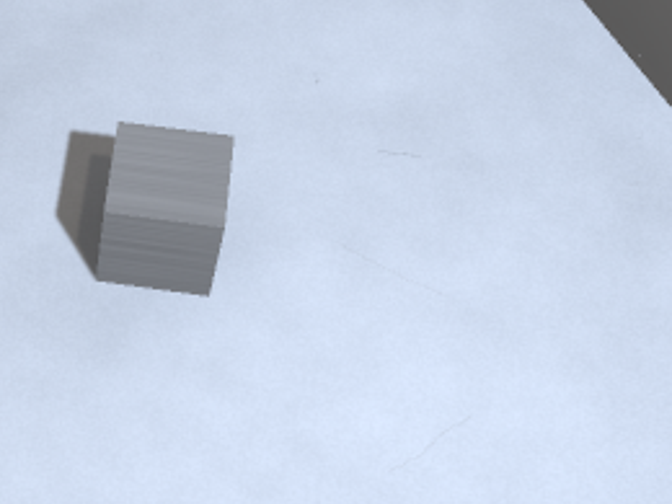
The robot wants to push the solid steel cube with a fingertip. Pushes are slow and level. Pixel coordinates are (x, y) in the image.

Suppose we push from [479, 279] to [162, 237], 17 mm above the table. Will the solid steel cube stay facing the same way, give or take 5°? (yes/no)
no
